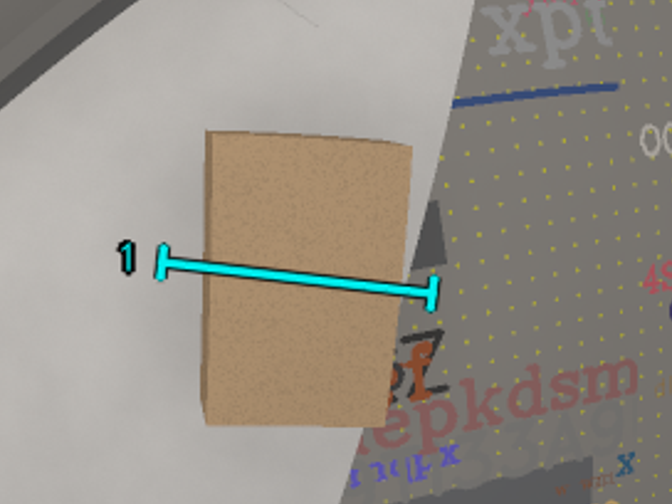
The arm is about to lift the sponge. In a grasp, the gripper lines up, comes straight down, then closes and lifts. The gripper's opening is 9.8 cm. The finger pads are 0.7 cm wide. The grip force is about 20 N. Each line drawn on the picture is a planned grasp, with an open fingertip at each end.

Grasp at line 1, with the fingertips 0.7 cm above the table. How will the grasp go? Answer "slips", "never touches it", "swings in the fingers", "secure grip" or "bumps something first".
slips
